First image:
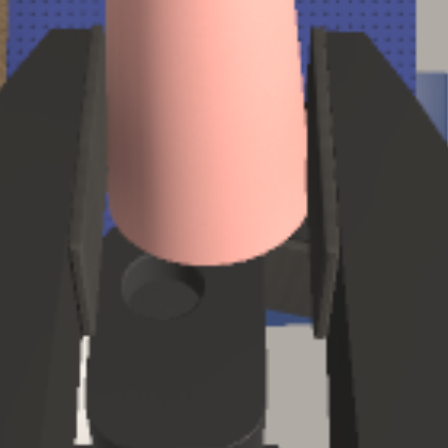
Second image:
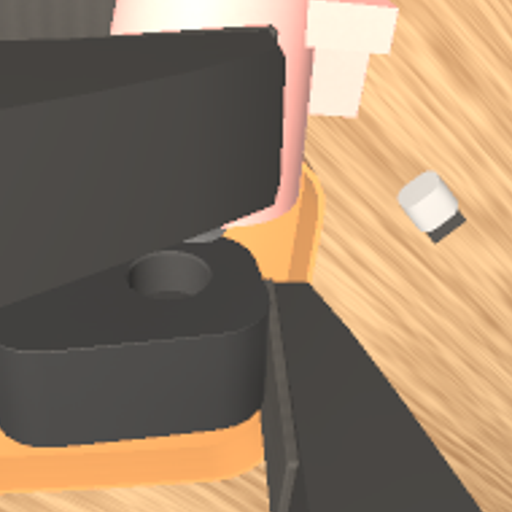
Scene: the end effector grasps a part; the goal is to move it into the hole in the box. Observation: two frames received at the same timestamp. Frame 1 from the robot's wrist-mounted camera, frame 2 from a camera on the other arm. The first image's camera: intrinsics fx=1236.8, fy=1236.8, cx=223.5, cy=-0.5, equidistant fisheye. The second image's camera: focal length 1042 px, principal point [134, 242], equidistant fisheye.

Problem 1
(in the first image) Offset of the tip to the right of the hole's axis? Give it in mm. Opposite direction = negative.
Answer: 6.5
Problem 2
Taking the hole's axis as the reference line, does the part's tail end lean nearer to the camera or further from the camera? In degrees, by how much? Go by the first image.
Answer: further, 9°
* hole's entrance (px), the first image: [163, 285]
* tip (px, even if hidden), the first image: [211, 226]
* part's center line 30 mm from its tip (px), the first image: [201, 39]
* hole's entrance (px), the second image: [168, 274]
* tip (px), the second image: [185, 222]
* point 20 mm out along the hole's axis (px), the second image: [166, 139]
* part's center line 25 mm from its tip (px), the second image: [215, 24]
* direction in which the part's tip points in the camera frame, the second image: [-0.11, 0.86, 0.49]
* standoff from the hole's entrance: 12.0 mm
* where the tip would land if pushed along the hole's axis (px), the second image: [185, 302]
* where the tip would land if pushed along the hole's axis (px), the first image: [211, 278]
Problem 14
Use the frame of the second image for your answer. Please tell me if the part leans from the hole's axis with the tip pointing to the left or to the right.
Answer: left
